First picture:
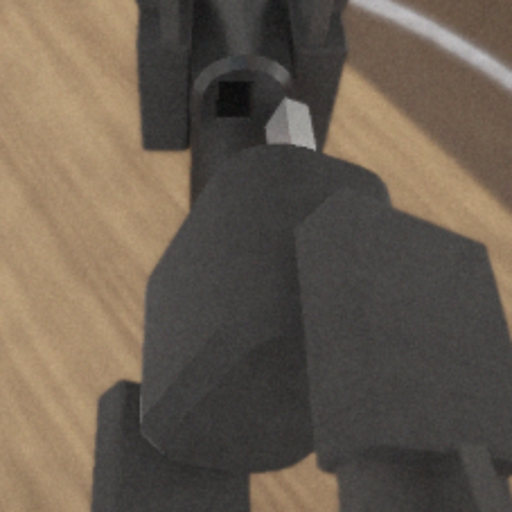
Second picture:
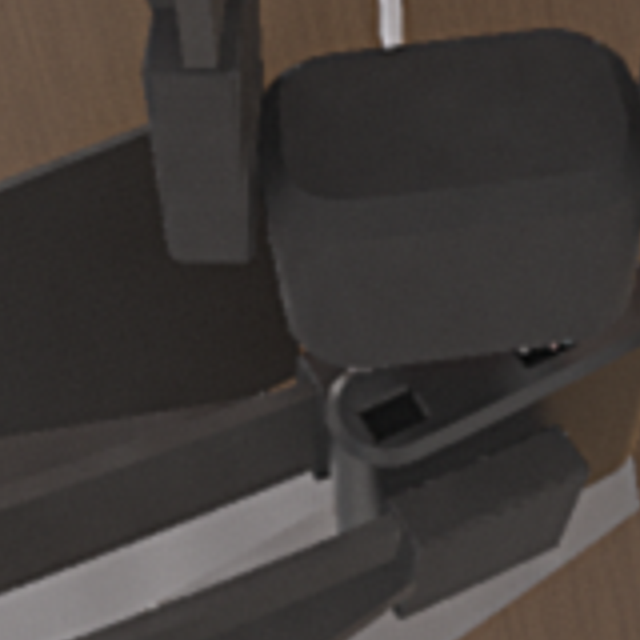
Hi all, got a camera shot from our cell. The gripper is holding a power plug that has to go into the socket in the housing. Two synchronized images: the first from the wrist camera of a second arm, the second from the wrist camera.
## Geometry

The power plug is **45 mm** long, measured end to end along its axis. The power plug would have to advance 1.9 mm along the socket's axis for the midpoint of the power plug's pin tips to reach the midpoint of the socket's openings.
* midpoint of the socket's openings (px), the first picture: (230, 152)
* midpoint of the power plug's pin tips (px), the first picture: (254, 162)
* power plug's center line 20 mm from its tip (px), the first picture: (262, 259)
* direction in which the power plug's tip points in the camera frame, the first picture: [-0.01, -0.64, 0.77]
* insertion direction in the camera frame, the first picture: [-0.01, -0.68, 0.73]
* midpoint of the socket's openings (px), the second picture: (468, 377)
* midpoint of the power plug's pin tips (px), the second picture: (457, 346)
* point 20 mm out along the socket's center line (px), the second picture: (475, 285)
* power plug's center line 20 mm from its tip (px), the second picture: (455, 255)
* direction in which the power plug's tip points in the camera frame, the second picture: [0.07, 0.62, 0.78]
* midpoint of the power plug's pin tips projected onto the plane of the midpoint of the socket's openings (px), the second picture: (456, 354)
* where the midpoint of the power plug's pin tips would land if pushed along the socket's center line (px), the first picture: (253, 154)
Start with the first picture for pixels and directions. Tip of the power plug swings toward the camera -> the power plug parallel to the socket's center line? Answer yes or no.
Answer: yes
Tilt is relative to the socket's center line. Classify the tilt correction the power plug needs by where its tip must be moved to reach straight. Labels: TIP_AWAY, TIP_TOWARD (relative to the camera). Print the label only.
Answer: TIP_TOWARD
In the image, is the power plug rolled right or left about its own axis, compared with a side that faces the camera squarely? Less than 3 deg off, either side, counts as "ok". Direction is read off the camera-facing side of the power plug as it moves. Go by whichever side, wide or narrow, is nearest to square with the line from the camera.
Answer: right
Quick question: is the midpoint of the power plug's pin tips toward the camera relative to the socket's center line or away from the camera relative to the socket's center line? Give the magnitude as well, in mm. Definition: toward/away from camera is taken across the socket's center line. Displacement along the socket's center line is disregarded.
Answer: 0.8 mm away
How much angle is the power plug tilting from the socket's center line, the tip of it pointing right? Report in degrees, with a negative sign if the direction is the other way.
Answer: -0.5
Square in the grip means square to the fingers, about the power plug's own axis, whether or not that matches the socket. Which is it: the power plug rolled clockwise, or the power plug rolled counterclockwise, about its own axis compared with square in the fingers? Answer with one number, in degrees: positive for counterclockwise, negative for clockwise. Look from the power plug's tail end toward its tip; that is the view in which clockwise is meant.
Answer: 6.7
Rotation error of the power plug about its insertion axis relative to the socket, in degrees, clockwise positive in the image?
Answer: +22.4
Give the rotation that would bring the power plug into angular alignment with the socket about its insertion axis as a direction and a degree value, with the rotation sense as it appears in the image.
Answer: anticlockwise 22.4 deg
